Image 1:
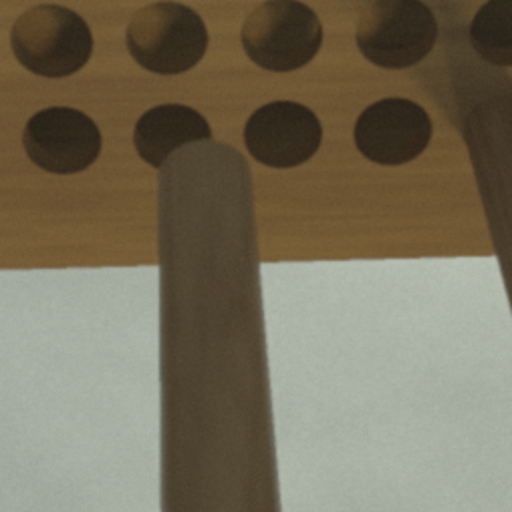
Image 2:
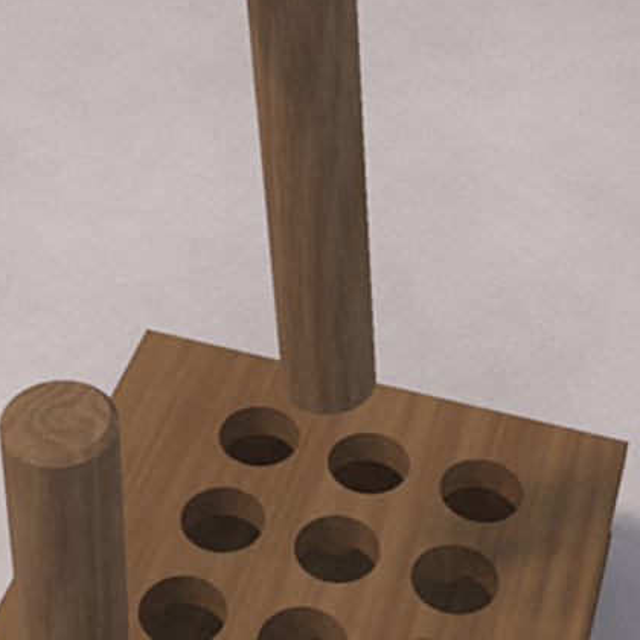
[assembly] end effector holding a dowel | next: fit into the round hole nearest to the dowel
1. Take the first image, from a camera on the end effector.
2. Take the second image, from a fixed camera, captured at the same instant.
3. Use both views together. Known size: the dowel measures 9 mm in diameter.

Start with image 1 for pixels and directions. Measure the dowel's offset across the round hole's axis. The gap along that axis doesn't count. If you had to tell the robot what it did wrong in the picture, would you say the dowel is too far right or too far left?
I'd say it's too far right.

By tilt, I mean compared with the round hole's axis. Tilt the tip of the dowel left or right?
Right

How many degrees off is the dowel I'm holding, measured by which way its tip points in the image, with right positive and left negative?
-2°

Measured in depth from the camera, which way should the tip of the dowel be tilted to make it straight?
Away from the camera

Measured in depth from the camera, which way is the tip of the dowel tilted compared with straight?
Toward the camera
